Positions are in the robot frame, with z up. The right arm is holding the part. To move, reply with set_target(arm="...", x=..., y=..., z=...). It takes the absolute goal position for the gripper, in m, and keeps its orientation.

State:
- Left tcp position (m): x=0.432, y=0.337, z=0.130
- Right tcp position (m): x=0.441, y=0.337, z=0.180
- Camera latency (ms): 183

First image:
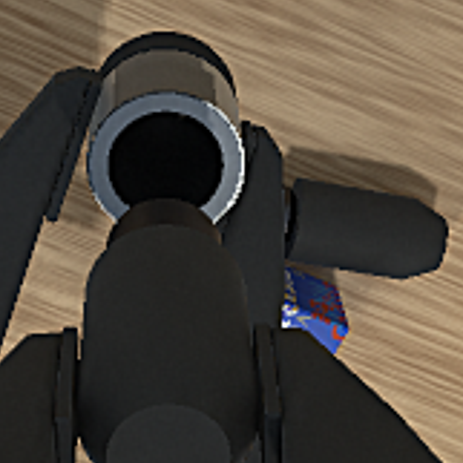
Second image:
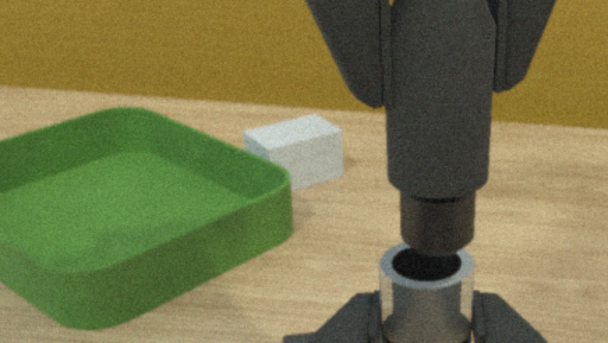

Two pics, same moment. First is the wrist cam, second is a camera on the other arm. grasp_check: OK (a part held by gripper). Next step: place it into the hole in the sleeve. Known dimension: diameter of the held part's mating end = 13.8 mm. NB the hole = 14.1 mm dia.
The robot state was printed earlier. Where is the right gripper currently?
x=0.441, y=0.337, z=0.180
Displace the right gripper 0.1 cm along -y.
set_target(arm="right", x=0.441, y=0.336, z=0.180)
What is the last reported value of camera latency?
183 ms
